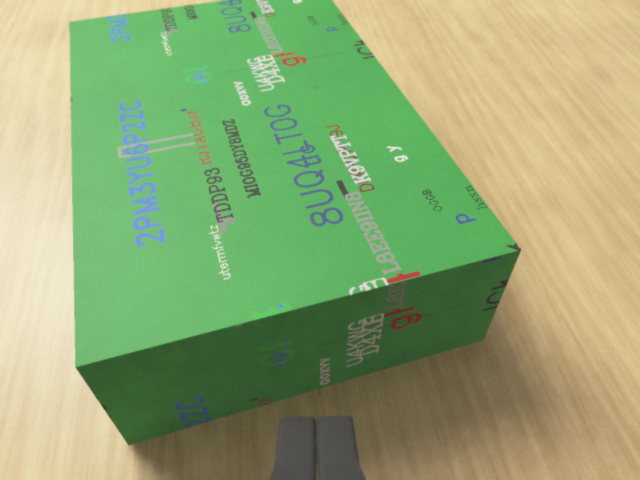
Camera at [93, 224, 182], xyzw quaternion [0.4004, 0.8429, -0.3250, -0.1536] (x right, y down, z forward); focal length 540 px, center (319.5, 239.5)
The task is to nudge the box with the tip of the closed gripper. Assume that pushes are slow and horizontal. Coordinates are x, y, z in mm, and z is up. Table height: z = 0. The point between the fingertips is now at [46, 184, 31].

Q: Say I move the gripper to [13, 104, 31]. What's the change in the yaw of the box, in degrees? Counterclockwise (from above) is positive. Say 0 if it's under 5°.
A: -12

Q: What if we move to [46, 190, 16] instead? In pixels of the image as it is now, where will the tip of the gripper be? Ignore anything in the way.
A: [334, 468]
